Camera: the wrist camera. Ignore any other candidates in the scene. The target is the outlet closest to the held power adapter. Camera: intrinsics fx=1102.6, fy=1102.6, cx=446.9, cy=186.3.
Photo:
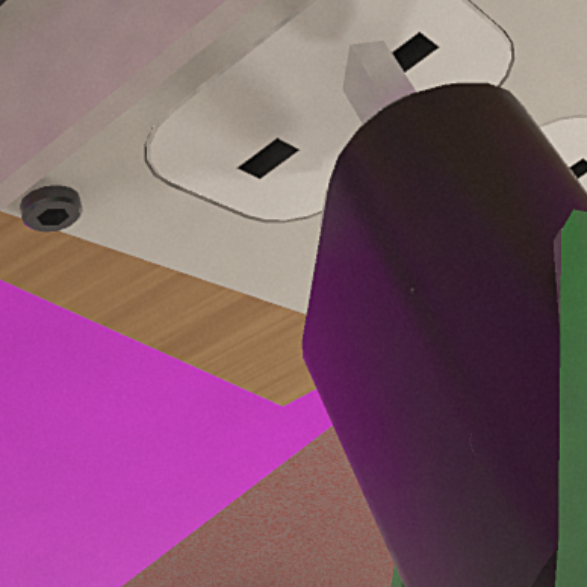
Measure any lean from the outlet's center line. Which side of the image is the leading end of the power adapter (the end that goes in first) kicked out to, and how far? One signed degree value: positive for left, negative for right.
6°
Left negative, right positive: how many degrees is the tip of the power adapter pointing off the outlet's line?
-6°
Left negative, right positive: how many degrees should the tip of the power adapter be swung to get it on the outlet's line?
6°
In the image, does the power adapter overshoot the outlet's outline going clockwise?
No.
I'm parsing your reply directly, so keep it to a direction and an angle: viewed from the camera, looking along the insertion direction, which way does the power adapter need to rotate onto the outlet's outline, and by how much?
clockwise 41°
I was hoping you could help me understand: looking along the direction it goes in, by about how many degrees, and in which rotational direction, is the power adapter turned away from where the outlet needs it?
41° counterclockwise
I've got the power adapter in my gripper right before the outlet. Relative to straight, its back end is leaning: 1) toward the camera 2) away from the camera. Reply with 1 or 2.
1
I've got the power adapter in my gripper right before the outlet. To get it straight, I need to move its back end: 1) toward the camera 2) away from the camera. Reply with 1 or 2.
2
